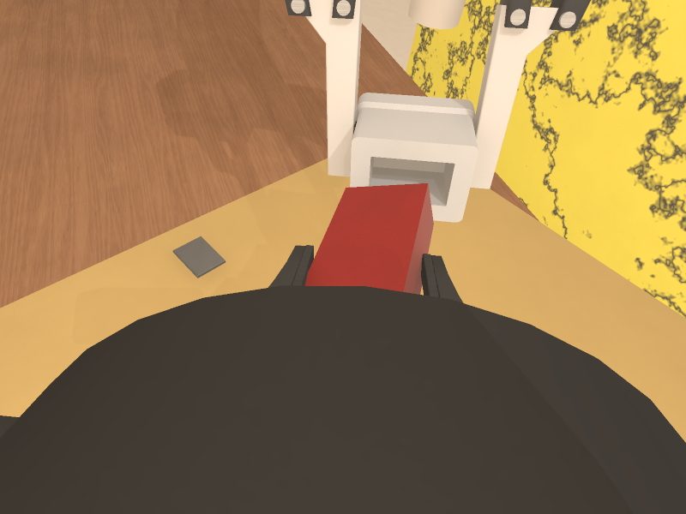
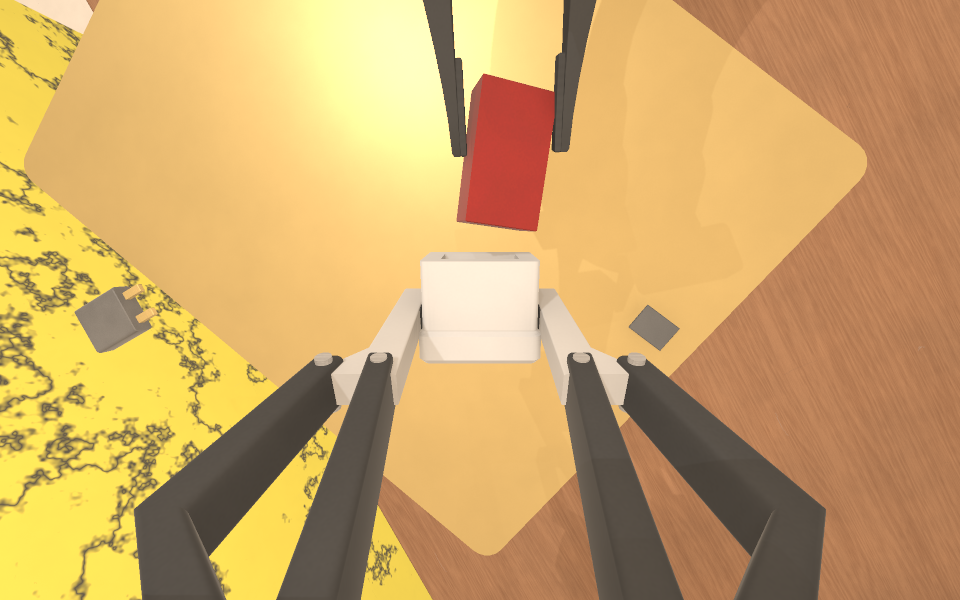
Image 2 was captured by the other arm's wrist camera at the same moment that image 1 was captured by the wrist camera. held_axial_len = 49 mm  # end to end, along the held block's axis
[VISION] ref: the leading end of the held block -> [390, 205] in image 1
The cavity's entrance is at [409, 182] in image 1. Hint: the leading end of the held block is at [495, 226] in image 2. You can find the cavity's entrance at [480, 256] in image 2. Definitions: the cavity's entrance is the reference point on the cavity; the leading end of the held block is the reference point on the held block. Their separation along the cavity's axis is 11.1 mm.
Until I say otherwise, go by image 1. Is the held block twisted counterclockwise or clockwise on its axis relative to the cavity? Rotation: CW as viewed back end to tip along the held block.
counterclockwise
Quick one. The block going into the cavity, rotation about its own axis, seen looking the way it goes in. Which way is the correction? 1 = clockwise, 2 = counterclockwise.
1
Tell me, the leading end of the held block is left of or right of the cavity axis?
left
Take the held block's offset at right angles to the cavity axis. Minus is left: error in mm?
-6.1 mm
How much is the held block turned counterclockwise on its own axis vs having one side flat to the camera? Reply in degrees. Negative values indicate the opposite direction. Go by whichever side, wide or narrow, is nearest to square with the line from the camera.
24
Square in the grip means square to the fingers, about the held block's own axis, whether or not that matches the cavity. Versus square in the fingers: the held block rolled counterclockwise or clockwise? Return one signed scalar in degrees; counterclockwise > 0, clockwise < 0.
15
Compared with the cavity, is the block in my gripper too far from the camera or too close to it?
It's too far from the camera.
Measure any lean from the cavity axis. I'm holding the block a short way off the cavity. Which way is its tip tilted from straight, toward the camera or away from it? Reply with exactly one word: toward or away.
toward
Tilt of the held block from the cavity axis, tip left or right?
right
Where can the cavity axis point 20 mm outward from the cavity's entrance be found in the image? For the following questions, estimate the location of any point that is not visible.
[408, 214]
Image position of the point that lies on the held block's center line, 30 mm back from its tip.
[370, 266]
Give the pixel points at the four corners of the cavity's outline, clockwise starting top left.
[370, 156], [455, 163], [446, 206], [367, 199]
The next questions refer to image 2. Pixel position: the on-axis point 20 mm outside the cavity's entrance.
[480, 202]
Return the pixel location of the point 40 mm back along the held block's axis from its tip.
[510, 117]
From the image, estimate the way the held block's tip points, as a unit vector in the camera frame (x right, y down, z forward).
[-0.13, 0.98, 0.17]
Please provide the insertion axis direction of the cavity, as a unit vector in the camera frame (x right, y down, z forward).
[0.00, 0.97, 0.24]
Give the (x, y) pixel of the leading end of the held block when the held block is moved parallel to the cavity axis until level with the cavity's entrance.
[495, 255]
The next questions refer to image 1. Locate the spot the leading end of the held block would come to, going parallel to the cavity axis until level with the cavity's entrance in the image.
[391, 187]
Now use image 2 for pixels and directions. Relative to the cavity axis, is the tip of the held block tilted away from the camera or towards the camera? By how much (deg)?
towards, 4°
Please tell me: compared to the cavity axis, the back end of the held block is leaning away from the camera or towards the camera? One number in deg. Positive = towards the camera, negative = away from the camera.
-4
